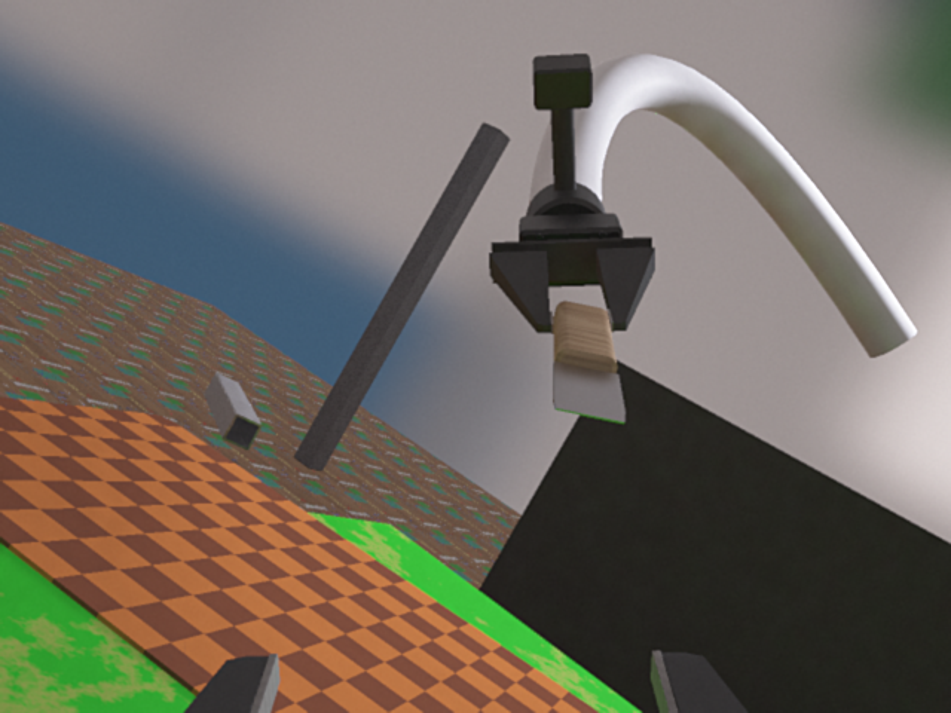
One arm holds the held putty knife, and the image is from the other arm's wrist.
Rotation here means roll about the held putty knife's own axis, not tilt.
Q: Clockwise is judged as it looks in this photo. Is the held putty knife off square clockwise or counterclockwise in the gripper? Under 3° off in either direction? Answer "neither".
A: clockwise
